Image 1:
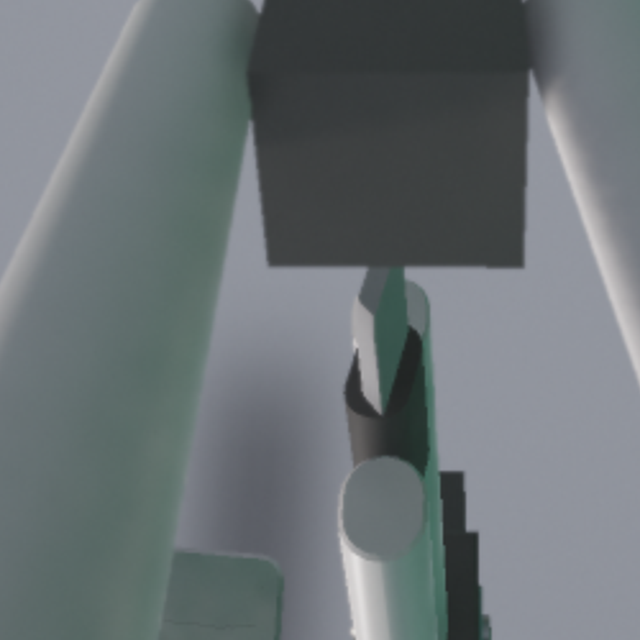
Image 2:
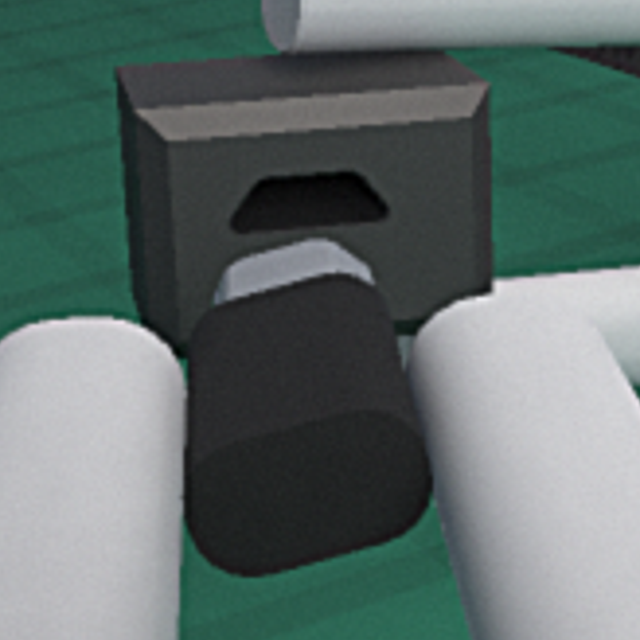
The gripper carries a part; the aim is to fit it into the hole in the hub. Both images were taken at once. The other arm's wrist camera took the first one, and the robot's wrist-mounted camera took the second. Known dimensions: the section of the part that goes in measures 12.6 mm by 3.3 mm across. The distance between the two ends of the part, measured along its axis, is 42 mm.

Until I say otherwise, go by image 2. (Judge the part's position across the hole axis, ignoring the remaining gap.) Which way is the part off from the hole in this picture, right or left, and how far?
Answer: Left, 6.2 mm

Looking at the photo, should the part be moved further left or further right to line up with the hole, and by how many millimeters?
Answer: Further right, 6.2 mm

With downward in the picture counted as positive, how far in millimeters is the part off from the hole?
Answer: -1.2 mm

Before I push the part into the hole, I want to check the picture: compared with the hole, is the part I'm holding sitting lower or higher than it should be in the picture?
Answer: higher

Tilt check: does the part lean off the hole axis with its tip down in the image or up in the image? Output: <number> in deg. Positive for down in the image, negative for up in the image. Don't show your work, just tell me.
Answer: -1.2

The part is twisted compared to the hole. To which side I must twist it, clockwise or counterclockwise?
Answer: Clockwise

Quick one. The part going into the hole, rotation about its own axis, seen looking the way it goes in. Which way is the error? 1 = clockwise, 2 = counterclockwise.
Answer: 2

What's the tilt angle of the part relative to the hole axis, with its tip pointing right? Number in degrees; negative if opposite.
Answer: 7.4
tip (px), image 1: (375, 279)
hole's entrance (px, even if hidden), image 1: (377, 161)
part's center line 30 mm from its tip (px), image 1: (389, 422)
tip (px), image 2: (282, 264)
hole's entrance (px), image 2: (309, 202)
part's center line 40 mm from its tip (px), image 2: (306, 476)
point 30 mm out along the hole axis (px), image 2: (380, 300)
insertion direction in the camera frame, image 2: [-0.22, -0.26, 0.94]
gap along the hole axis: 23.1 mm
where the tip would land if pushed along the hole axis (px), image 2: (239, 192)
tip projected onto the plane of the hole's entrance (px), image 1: (367, 123)

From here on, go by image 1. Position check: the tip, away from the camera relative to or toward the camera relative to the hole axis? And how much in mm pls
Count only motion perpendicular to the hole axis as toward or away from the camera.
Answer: away, 6.2 mm
